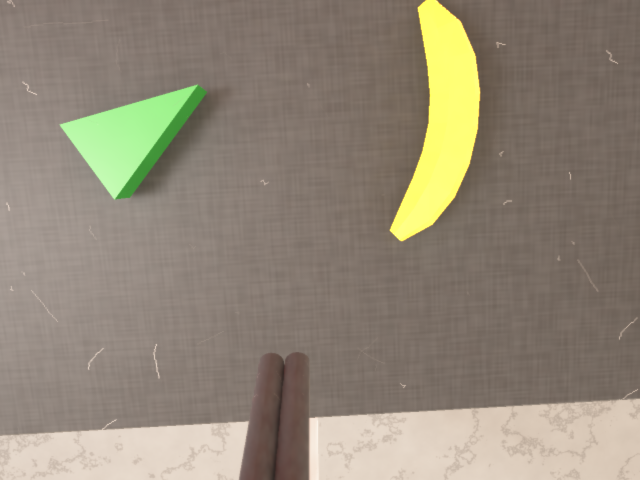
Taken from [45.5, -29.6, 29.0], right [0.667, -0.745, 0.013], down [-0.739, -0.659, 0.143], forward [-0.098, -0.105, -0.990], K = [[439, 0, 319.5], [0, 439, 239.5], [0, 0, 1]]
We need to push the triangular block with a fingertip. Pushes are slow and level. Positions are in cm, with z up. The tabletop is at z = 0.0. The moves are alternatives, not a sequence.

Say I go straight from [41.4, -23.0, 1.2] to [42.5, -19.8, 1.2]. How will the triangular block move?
It slides, and turns counterclockwise by about 30° (seen from above).

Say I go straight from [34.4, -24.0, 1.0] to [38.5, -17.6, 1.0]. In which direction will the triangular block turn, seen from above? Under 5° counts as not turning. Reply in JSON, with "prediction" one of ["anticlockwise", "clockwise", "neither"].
{"prediction": "clockwise"}

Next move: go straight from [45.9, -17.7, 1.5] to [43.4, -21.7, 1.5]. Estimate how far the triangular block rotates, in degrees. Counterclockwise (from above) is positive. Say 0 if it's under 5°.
-22

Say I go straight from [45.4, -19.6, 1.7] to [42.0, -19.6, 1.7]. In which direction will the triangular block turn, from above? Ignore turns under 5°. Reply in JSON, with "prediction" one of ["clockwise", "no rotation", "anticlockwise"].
{"prediction": "clockwise"}

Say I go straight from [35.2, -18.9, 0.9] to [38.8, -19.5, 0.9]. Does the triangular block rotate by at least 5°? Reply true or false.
false

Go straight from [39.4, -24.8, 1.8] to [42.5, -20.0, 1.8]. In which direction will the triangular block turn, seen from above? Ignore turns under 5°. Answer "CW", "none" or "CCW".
CCW

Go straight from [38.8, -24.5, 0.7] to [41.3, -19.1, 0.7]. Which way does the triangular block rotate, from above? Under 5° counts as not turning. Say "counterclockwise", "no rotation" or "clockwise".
counterclockwise

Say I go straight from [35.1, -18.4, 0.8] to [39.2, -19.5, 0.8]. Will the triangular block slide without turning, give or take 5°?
Yes

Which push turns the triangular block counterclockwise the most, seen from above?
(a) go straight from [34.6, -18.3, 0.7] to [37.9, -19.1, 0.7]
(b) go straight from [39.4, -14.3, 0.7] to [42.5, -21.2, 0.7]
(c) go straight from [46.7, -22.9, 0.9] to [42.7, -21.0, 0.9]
(c)

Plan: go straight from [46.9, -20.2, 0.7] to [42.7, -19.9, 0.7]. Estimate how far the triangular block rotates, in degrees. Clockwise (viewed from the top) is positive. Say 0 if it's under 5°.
16

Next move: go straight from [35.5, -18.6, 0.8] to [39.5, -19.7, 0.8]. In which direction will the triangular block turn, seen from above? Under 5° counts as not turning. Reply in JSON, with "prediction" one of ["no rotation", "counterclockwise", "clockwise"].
{"prediction": "no rotation"}

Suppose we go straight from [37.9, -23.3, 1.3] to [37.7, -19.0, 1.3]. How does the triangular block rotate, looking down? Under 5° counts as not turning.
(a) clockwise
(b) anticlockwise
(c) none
a
